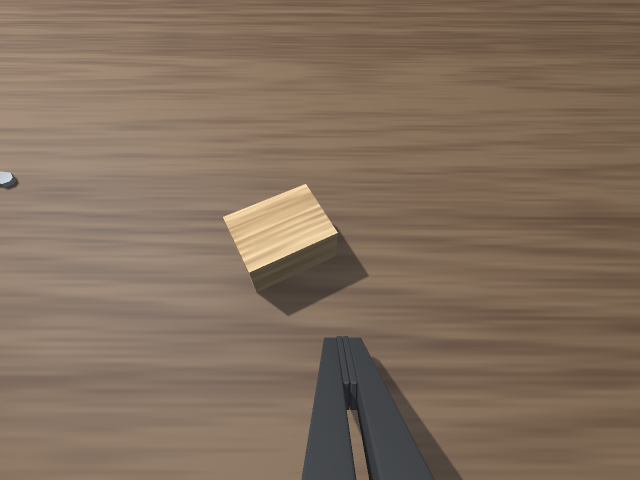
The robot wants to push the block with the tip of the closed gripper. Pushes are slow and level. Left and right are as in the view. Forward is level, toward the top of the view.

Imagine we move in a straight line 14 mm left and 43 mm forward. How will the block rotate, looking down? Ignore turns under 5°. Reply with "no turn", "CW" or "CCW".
CCW
